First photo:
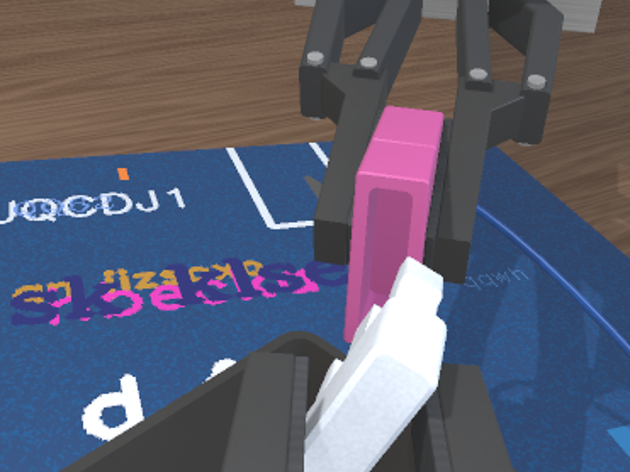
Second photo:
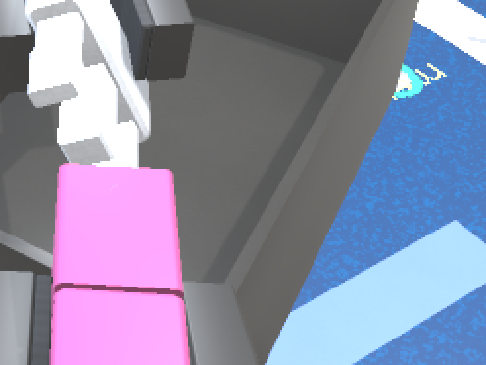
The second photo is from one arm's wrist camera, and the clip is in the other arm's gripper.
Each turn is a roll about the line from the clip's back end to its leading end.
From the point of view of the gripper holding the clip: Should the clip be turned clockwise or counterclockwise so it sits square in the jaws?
counterclockwise
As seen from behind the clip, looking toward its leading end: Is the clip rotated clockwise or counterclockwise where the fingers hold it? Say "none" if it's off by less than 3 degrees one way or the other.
clockwise
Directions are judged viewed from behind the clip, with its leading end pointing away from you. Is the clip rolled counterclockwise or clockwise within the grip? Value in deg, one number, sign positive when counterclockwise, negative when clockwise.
-25
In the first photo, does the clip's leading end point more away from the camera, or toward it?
away
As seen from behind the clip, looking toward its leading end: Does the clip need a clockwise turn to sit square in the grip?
no
